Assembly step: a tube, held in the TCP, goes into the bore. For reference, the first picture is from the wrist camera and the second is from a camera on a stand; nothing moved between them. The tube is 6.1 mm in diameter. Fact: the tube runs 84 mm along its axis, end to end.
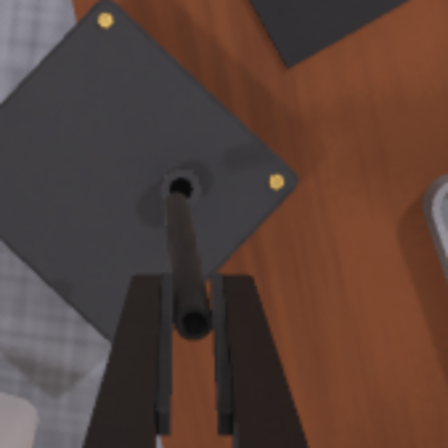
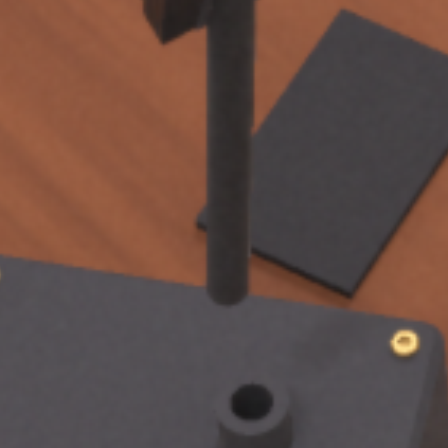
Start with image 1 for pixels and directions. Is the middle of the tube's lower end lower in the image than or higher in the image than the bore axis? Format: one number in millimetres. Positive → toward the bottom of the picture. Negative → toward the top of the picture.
+0.7
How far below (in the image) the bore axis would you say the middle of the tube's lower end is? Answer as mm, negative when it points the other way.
+0.7
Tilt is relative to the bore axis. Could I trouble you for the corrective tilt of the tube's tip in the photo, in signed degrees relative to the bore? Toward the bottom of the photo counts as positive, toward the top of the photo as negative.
+7°
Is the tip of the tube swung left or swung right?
It's swung left.
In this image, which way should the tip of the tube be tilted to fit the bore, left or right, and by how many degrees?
Right, 2 degrees
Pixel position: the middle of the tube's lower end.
[176, 205]
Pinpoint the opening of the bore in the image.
[180, 189]
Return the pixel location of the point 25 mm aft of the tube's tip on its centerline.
[180, 231]
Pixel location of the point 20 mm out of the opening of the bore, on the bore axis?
[180, 196]
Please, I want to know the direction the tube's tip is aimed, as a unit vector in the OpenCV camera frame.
[-0.04, -0.04, 1.00]
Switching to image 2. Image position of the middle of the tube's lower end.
[227, 286]
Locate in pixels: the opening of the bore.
[251, 402]
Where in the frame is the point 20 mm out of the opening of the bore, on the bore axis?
[239, 331]
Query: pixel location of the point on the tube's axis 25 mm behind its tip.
[228, 201]
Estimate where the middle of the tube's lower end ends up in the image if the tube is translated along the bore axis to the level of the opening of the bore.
[248, 409]
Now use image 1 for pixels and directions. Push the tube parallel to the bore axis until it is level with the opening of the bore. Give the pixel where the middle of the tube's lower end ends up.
[177, 192]
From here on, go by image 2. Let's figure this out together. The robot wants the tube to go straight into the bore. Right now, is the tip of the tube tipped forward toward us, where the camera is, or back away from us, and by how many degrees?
Back away from us, 6 degrees.
